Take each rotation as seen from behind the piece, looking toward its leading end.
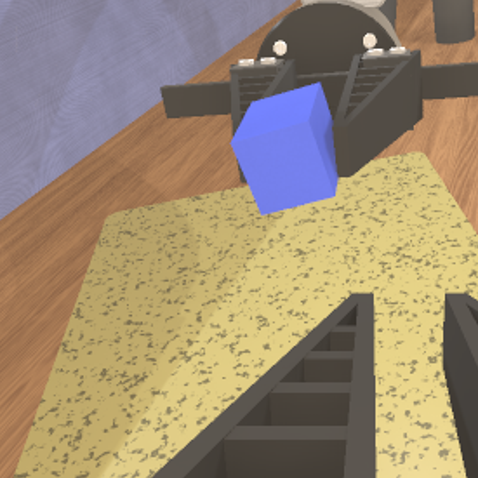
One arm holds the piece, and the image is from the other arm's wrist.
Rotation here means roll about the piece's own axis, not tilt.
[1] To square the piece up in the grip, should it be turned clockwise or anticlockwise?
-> Anticlockwise
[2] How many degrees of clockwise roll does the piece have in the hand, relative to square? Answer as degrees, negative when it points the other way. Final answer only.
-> 11
